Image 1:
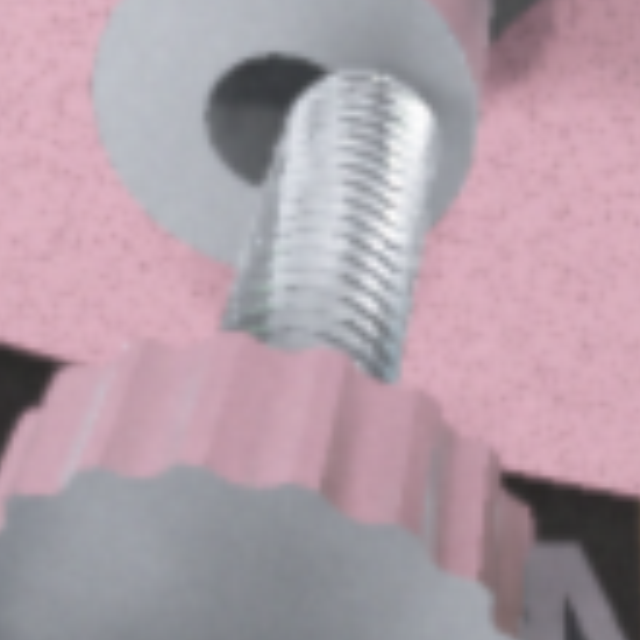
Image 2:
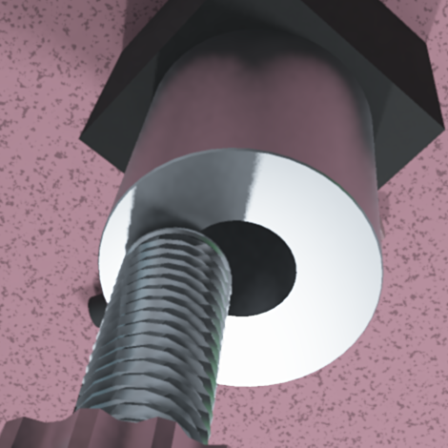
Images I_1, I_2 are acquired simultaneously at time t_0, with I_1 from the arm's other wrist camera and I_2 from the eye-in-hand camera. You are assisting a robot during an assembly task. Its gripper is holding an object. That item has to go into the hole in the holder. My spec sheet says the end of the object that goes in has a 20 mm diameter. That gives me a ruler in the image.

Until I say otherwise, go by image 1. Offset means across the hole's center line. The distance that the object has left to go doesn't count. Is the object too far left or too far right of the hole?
right
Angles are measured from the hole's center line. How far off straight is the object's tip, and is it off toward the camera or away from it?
3°, toward the camera
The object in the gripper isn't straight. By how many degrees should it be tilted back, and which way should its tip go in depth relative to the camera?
3°, tip away from the camera
